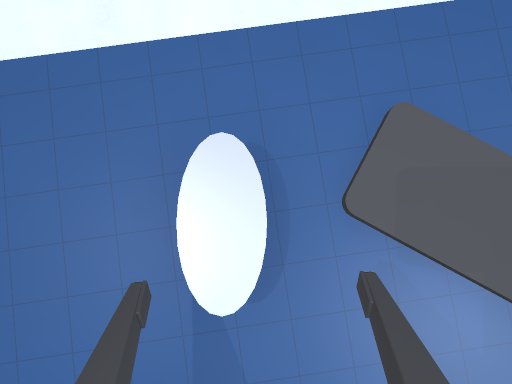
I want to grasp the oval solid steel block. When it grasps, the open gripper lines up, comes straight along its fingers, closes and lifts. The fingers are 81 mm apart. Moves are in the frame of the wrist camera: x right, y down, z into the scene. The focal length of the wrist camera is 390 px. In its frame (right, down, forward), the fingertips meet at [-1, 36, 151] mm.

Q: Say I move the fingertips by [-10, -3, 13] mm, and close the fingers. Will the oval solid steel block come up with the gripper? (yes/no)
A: no

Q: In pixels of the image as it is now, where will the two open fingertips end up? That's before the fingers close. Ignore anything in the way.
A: [133, 272] and [326, 264]
